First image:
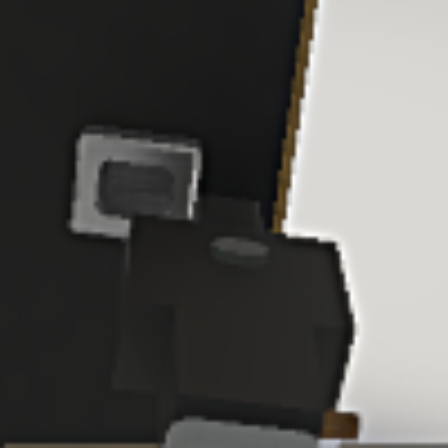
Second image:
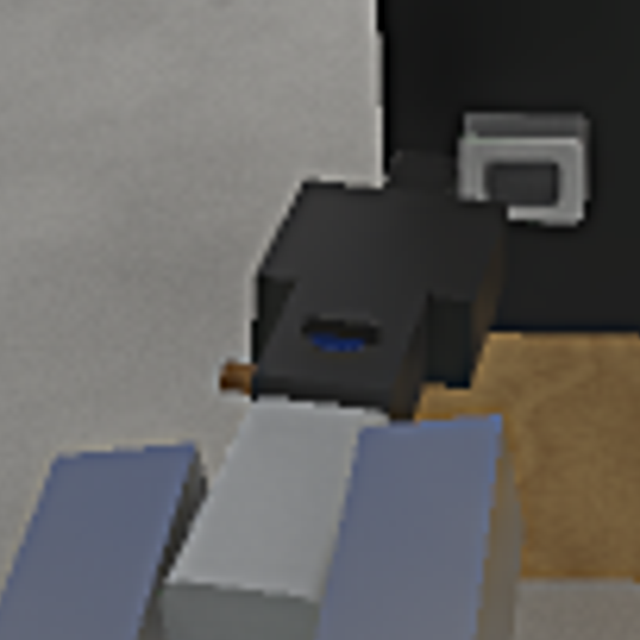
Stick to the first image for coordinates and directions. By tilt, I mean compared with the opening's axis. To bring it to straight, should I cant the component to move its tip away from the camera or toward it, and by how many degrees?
Tip away from the camera, 9.4°
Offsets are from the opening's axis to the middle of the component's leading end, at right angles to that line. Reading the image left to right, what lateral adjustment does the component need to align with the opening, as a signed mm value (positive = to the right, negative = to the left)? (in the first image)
-8 mm
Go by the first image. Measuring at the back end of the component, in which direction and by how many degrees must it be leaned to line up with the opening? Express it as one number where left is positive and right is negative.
+5.7°
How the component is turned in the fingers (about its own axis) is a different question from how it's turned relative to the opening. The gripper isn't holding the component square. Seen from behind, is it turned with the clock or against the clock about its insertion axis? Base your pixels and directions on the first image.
It's turned with the clock.
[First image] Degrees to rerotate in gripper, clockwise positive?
-11.0°
